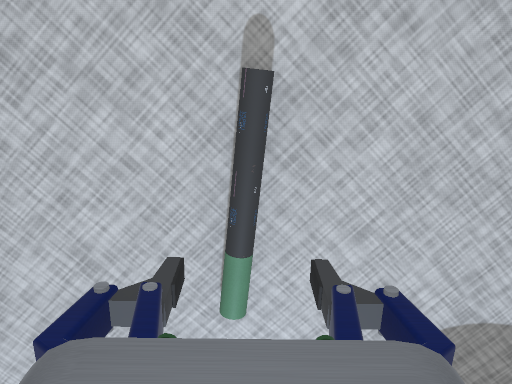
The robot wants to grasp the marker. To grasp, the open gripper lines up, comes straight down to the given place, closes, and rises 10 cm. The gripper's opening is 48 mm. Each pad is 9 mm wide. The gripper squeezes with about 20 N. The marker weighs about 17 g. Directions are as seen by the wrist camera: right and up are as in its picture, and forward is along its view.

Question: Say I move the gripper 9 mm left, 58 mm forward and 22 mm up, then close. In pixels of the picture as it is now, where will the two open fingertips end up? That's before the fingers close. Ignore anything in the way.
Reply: [187, 204] and [277, 206]

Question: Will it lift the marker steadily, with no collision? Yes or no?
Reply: No

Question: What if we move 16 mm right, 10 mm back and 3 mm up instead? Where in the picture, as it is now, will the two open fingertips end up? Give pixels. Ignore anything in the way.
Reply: [223, 264] and [358, 266]

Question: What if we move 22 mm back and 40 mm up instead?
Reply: [170, 159] and [318, 162]
